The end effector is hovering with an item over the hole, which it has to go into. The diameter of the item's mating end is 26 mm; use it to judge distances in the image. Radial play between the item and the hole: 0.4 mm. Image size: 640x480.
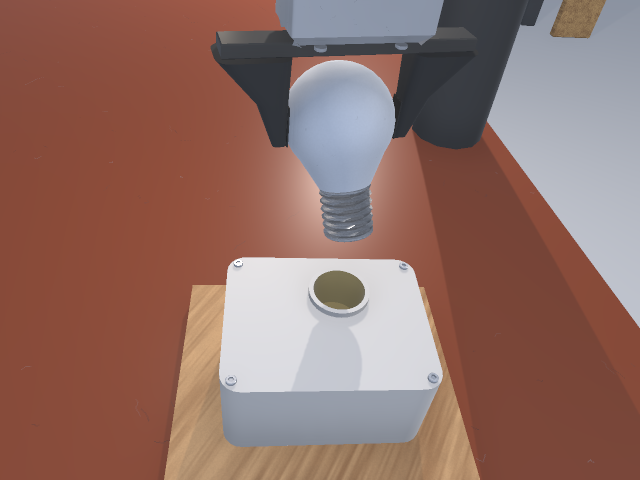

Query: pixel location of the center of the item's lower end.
[348, 232]

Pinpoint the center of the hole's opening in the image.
[339, 289]

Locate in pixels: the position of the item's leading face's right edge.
[371, 231]

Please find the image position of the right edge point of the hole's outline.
[364, 294]

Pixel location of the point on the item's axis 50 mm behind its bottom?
[340, 135]

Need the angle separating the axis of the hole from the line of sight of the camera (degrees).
42 degrees

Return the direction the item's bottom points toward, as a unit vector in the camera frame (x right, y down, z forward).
[0.10, 0.91, 0.40]

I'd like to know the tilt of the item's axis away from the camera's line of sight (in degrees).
67 degrees

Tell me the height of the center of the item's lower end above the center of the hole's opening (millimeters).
23.9 mm

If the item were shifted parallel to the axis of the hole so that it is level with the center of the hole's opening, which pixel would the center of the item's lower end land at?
[342, 265]

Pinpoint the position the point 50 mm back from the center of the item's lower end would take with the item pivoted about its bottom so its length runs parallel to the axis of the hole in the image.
[363, 148]

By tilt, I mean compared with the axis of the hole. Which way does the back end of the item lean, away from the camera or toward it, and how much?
Away from the camera, 17 degrees.

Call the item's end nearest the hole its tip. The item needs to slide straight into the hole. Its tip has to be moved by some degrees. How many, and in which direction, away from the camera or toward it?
17 degrees, away from the camera.

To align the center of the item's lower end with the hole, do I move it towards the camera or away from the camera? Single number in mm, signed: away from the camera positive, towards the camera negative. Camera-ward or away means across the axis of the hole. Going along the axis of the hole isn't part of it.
-17.7

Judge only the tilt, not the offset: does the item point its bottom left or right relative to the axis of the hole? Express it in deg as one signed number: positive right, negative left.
14

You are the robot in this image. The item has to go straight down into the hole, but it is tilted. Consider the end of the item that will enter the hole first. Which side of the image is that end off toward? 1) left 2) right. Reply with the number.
2

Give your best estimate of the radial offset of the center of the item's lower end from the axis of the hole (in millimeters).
17.7 mm
